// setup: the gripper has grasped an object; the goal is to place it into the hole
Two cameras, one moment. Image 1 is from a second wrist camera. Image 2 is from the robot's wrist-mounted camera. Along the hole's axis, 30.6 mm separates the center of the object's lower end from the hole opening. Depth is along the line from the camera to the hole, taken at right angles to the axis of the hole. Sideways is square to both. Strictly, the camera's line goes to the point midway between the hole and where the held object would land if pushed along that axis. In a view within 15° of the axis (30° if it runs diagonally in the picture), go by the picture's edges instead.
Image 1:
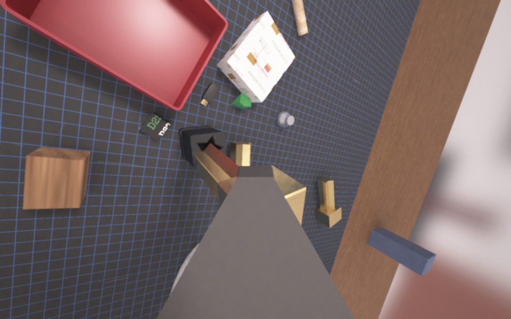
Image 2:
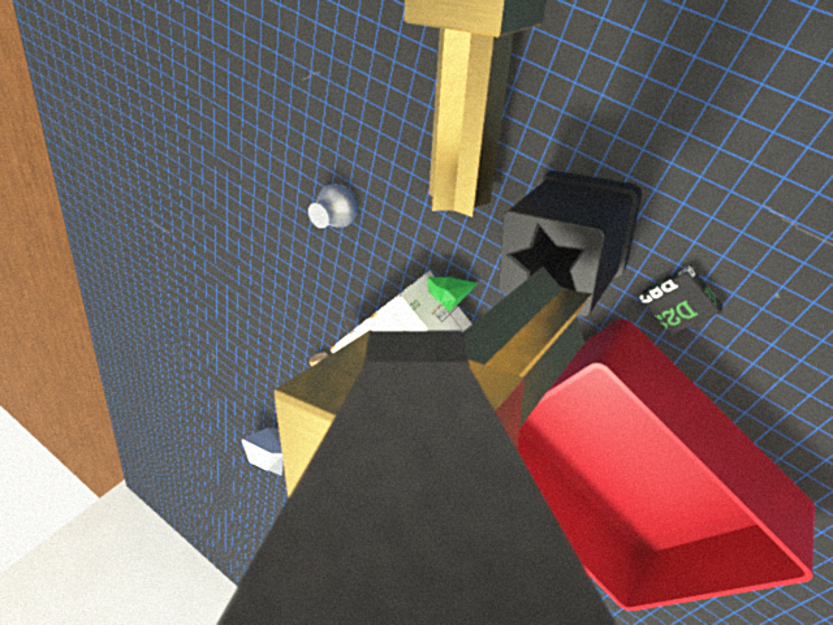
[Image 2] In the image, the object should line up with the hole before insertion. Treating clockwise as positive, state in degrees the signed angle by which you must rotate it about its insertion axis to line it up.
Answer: +3°

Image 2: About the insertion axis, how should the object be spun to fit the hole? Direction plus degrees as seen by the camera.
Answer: CW 3°

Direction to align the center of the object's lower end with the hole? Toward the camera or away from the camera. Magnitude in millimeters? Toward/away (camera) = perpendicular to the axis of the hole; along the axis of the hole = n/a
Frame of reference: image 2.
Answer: away, 6.2 mm

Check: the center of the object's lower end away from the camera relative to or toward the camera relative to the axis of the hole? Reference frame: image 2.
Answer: toward

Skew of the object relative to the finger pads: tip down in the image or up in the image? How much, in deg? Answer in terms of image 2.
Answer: 0°

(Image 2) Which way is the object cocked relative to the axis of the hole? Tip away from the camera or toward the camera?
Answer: away
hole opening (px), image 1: x=209, y=150
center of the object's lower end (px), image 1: x=207, y=158
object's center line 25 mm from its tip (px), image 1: x=216, y=168
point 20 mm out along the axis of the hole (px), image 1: x=216, y=153
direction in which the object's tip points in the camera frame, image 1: [-0.54, -0.36, 0.76]
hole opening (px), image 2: x=546, y=264
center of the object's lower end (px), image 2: x=552, y=309
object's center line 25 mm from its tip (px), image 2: x=524, y=337
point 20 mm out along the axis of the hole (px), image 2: x=527, y=286
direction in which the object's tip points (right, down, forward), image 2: [0.54, -0.36, 0.76]
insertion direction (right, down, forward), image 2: [0.54, -0.47, 0.70]
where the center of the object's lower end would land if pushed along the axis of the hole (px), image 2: x=579, y=273
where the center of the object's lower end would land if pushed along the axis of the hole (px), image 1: x=198, y=151

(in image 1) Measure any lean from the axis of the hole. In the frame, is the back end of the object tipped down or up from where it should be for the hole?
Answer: down

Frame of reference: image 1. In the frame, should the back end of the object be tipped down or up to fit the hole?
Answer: up
